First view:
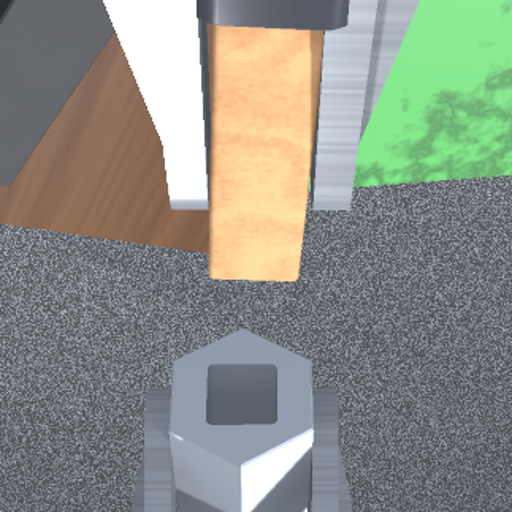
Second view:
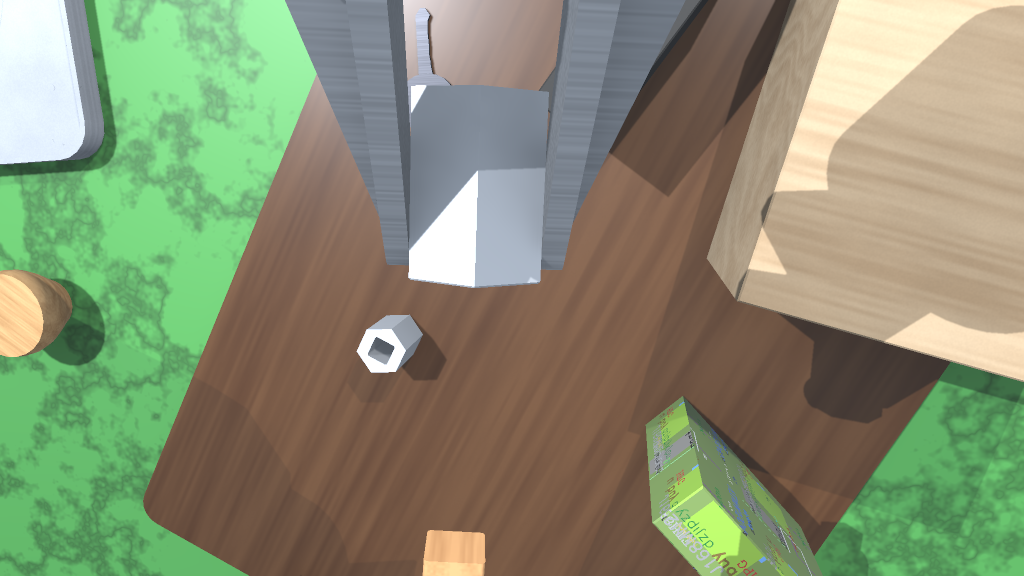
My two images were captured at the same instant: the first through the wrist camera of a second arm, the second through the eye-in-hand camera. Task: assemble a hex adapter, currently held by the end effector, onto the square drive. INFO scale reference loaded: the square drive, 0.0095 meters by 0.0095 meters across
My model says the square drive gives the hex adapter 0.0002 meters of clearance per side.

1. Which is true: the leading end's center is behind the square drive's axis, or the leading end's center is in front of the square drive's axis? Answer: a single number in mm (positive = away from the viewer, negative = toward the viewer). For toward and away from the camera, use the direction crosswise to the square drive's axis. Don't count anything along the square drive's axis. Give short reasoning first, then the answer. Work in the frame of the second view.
The second view: leading end at [474, 275], square drive at [455, 546]
The first view: leading end at [242, 393], square drive at [253, 244]
Let g be the gap along the axis, d the offset away from the second view's camera, and s the offset to the right in the second view
s ≈ -0.1 mm
In the second view it looks 40.6 mm out along the axis: 0.87 g + 0.49 d = 40.6
In the first view it looks 21.1 mm out along the axis: 0.62 g - 0.78 d + 0.04 s = 21.1
Solving: g = 42.8 mm, d = 6.9 mm
So: 6.9

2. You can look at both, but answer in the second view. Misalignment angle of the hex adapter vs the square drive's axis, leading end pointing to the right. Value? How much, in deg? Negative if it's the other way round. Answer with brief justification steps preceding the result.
Leading end at [474, 275]
20 mm back along its center line: [478, 148]
If it were straight, that would be at [484, 148]
The difference has a component of 5.6 px to the left
At about 6.48 px/mm, that's 5.6 / 6.48 = 0.9 mm
Its tail end leans asin(0.9 / 20) = 3° that way, so its leading end points to the right
So: 3

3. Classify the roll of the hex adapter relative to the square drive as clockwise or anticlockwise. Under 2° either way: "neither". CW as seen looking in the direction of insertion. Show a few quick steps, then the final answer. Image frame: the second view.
Across its leading end, its midline runs from [412, 274] to [537, 277]
Matched to the square drive, that would run from [412, 274] to [537, 277]
So it's rolled about 0°
So: neither
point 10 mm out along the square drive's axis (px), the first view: [250, 298]
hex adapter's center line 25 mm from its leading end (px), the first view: [243, 475]
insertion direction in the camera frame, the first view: [0.10, -0.60, -0.79]
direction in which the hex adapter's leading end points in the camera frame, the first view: [0.05, -0.60, -0.80]
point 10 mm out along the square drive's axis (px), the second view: [459, 487]
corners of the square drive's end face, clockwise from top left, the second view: [427, 529], [484, 532], [485, 564], [423, 561]
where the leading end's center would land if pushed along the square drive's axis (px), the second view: [456, 524]
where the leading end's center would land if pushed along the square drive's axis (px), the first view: [254, 195]
